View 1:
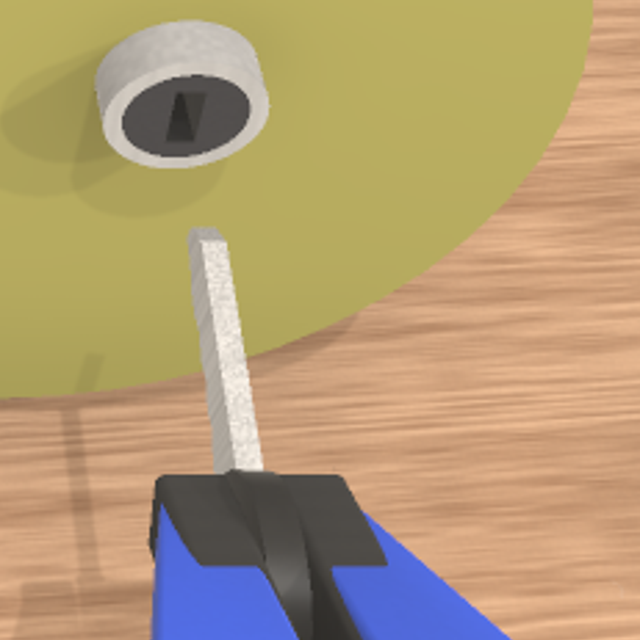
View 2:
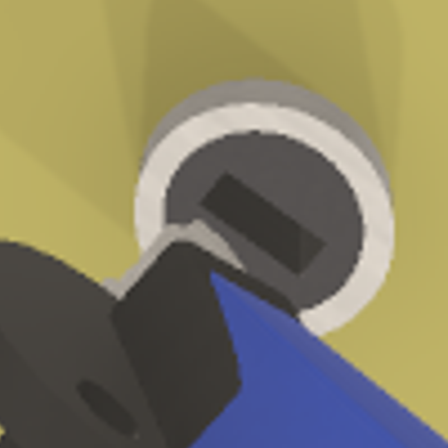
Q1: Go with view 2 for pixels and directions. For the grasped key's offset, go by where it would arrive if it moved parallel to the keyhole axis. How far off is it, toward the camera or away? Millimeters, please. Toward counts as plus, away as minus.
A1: +2 mm

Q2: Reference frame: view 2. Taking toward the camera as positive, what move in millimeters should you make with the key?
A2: -2 mm

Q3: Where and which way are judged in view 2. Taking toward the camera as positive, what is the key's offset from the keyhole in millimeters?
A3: 2 mm

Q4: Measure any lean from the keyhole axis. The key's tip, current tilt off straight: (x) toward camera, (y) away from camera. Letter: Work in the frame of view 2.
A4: y

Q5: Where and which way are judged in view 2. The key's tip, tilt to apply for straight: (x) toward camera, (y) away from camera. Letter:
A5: x

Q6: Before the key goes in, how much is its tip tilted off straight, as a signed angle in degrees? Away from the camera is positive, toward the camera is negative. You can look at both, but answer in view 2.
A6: +5°

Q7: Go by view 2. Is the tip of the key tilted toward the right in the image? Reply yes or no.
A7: yes

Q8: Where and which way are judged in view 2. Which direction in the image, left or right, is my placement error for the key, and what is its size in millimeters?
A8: Left, 4 mm
